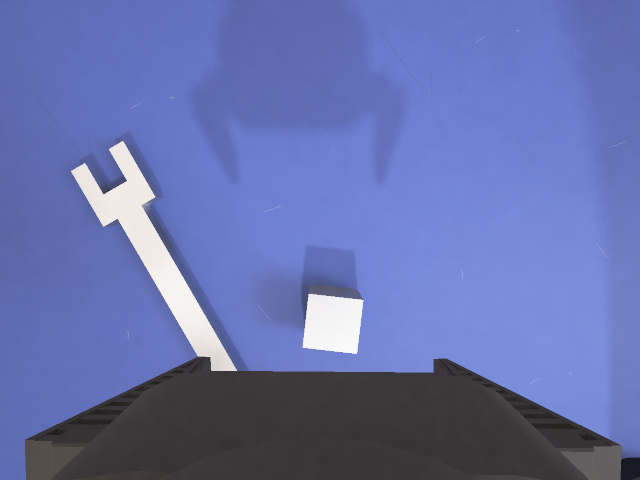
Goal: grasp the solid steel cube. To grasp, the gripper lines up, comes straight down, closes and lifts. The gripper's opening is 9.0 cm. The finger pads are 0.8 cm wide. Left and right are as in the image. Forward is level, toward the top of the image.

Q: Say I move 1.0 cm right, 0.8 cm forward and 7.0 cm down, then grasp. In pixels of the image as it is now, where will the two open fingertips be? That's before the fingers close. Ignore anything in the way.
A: (264, 305) and (411, 306)

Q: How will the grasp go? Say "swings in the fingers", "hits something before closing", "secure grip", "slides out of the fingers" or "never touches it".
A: never touches it

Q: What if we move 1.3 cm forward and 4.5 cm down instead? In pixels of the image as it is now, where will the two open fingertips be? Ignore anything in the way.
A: (238, 306) and (406, 307)

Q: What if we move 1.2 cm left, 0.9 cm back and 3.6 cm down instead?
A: (211, 354) and (386, 355)

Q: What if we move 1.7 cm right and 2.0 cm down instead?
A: (261, 348) and (454, 349)

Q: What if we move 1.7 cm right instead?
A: (252, 366) and (474, 368)

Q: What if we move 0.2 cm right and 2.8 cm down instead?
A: (234, 342) and (419, 343)

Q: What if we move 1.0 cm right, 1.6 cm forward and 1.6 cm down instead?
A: (243, 317) and (443, 318)

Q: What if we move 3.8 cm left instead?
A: (119, 365) and (340, 367)
